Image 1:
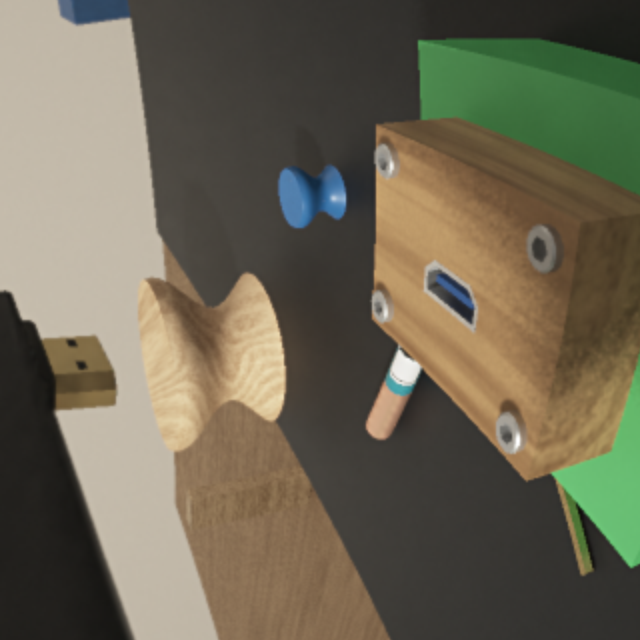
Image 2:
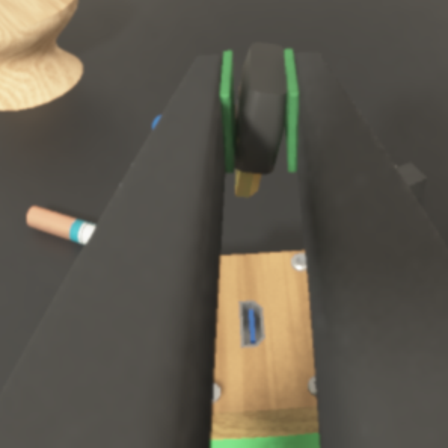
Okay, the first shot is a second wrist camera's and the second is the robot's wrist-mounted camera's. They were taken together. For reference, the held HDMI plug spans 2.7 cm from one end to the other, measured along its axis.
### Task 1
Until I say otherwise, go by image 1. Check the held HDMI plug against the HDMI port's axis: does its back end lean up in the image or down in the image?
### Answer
Up
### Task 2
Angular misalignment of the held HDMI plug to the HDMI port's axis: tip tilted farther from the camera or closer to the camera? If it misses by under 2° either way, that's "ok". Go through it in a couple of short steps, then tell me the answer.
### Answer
If it were straight, the held HDMI plug would be seen about 85° from end-on
It's seen about 75° from end-on
Its back end leans 85 - 75 = 10° closer to the camera, so its tip points farther from the camera
So: Farther
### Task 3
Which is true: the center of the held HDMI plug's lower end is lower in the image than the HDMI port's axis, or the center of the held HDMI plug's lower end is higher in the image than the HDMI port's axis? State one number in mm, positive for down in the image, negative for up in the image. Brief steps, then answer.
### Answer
Tip at x=104, y=365, HDMI port at x=450, y=291
Gap along the axis ≈ 61.0 mm
Pushed straight in, it lands at x=462, y=299
Its miss has a component of 9.6 px down in the image
Scale that way ≈ 6.2 px/mm
Offset = 9.6 / 6.2 = 1.5 mm
So: 1.5
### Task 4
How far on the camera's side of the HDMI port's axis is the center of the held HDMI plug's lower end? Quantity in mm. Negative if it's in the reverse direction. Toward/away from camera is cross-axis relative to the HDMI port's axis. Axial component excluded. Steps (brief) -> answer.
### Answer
Image 1: tip at x=104, y=365, HDMI port at x=450, y=291
Image 2: tip at x=246, y=172, HDMI port at x=251, y=323
Let g be the gap along the axis, d the offset away from image 1's camera, and s the offset downward in image 1
s ≈ 1.5 mm
In image 1 it looks 49.1 mm out along the axis: 0.84 g + 0.55 d = 49.1
In image 2 it looks 0.3 mm across the axis (right is positive): -0.51 d - 0.86 s = 0.3
Solving: g = 60.5 mm, d = -3.1 mm
So: 3.1
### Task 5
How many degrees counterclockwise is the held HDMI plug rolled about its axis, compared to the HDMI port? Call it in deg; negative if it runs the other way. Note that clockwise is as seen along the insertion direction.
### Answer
-3
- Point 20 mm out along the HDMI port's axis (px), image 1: x=350, y=310
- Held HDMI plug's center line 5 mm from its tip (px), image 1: x=70, y=367
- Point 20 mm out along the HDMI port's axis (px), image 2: x=250, y=281
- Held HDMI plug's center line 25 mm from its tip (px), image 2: x=266, y=75
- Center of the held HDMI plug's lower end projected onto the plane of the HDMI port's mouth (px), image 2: x=253, y=333
